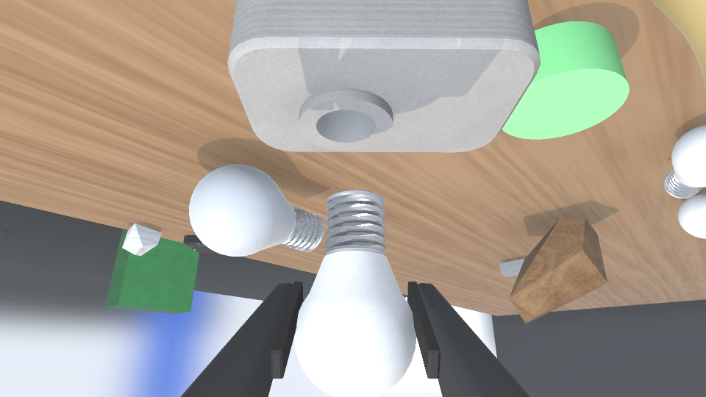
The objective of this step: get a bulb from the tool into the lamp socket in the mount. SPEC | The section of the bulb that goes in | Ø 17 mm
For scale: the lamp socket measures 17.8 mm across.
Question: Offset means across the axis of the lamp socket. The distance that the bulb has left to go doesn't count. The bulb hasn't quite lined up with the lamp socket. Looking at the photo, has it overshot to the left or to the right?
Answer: It has overshot to the right.

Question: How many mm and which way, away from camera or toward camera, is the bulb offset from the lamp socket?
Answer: 3.9 mm away from the camera.

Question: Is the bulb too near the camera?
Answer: No

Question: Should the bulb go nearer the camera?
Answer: Yes
